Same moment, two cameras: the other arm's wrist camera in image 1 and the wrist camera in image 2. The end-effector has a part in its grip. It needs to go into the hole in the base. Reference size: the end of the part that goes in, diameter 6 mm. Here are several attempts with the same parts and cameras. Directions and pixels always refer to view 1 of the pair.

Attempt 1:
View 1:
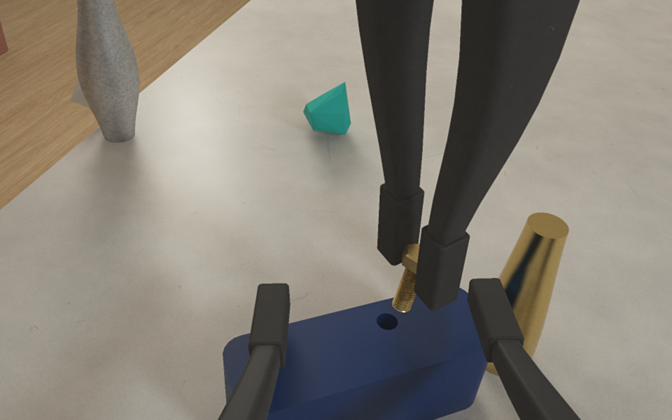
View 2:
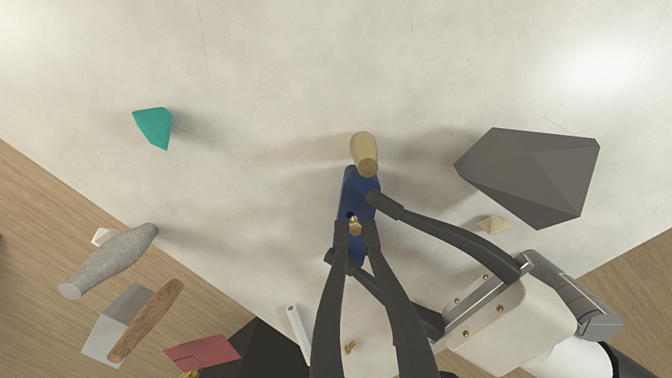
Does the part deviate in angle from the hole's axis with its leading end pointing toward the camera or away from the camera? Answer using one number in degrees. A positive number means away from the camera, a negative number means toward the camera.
-6

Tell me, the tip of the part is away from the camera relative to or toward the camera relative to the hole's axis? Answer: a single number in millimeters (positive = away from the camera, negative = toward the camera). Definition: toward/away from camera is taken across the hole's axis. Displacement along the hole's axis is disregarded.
-1

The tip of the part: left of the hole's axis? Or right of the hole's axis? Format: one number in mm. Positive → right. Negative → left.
+3
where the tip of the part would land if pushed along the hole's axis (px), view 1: [396, 326]
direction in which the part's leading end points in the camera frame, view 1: [-0.22, 0.81, 0.54]

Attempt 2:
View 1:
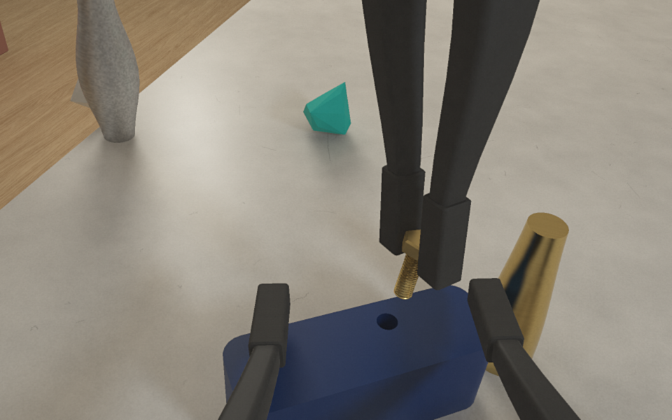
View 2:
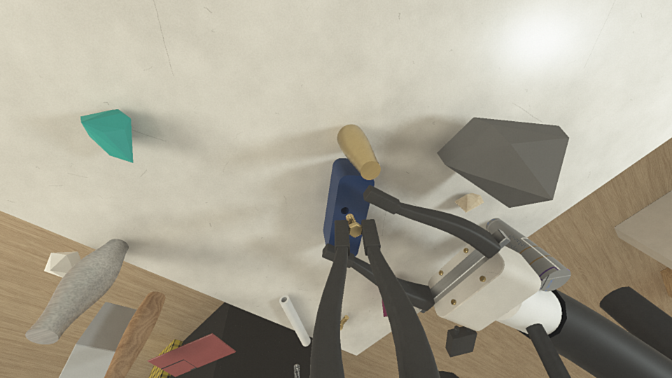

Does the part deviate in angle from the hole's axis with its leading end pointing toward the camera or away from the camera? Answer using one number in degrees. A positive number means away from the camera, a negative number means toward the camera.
-6

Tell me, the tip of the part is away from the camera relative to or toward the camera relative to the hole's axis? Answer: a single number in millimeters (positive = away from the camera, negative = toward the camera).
+1

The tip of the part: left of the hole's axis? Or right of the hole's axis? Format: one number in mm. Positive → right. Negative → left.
+3
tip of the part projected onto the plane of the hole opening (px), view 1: [396, 321]
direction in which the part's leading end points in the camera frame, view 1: [-0.20, 0.81, 0.55]

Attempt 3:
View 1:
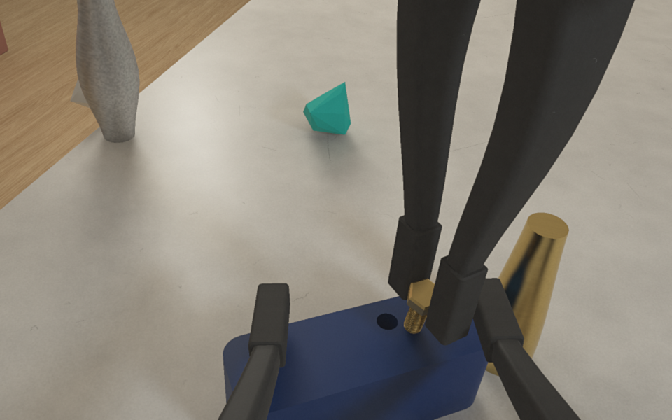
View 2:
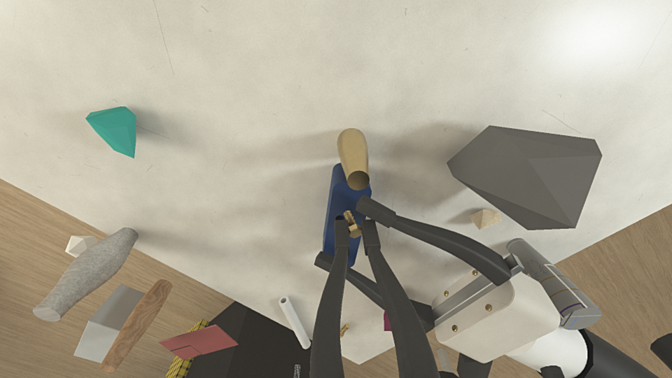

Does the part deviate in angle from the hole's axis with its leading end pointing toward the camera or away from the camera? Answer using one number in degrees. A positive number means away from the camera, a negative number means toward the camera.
+15

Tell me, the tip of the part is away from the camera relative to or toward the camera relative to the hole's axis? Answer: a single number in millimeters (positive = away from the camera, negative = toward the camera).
0

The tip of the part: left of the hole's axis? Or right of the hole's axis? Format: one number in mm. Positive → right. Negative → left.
+8
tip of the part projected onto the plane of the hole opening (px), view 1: [412, 327]
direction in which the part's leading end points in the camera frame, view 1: [-0.08, 0.59, 0.80]
